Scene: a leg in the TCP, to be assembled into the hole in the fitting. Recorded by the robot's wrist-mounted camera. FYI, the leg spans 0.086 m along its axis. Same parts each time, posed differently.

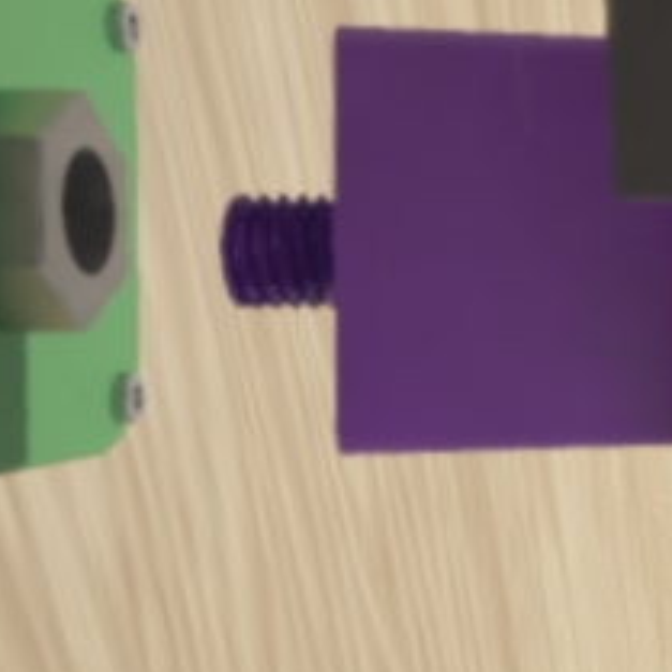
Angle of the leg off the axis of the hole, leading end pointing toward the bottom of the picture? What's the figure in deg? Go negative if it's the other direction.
0
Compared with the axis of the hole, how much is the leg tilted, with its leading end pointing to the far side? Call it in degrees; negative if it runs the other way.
0
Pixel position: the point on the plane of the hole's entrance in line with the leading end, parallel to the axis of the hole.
[105, 251]

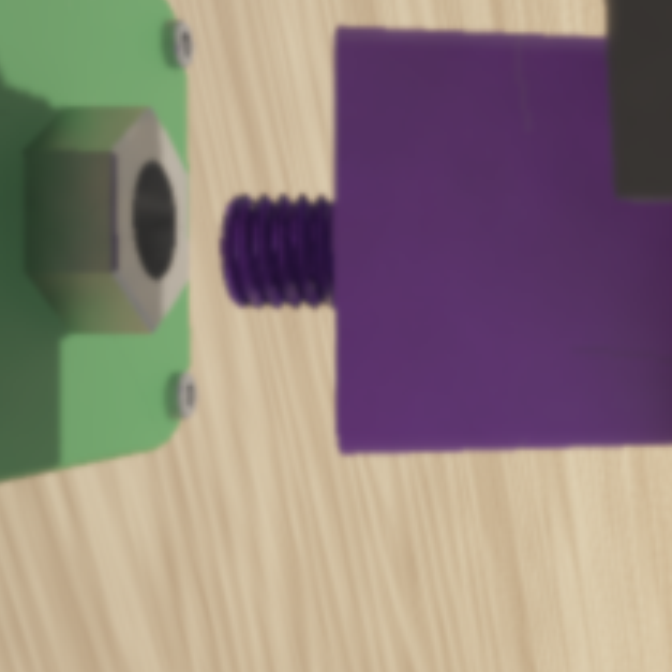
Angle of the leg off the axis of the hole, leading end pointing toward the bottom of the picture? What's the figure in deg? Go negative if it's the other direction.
0
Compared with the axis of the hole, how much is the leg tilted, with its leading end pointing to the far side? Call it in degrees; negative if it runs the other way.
0
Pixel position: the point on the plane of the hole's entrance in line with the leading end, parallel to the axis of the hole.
[135, 251]

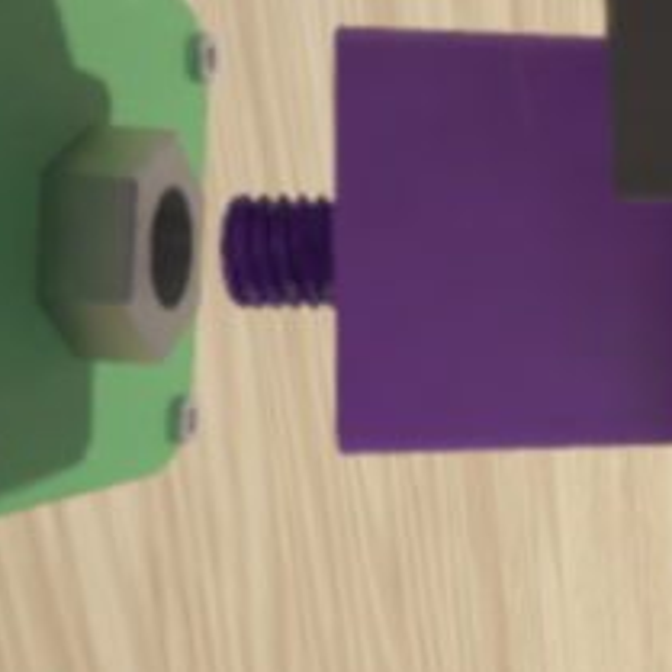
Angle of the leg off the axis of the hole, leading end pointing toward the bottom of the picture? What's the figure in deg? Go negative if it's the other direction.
+4
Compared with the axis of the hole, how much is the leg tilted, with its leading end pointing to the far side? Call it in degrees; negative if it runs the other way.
+1
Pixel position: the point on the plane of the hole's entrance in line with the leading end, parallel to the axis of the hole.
[172, 247]

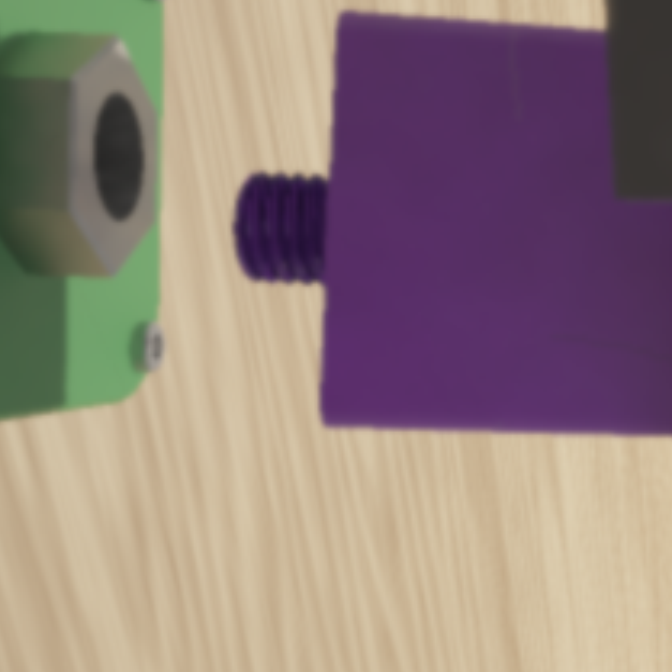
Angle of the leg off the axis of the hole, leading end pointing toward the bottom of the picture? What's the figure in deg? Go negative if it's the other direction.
-1
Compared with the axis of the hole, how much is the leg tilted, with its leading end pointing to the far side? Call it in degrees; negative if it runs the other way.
+5
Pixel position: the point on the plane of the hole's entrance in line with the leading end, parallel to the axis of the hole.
[150, 223]
